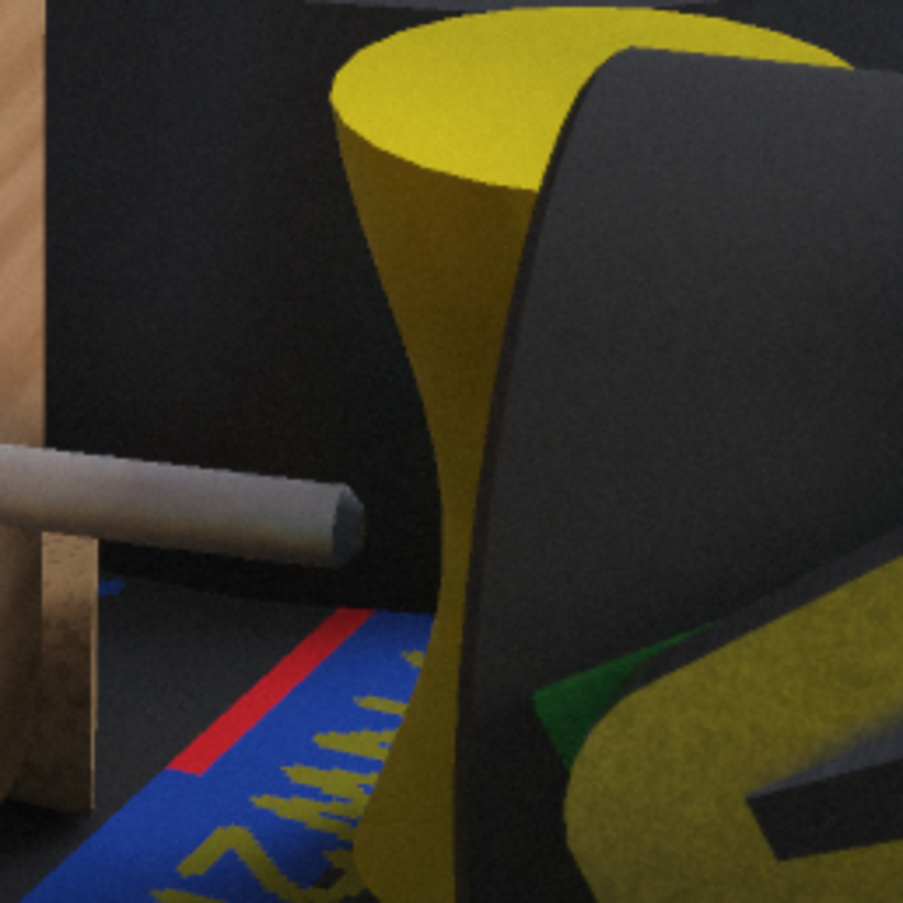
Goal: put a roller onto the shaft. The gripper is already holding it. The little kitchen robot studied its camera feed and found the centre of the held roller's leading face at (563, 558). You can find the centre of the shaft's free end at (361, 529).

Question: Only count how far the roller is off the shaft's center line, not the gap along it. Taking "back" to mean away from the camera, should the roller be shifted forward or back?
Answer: forward
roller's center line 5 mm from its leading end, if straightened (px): (672, 572)
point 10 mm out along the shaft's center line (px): (579, 556)
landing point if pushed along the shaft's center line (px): (382, 536)
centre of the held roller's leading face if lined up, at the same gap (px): (544, 552)
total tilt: 0 deg
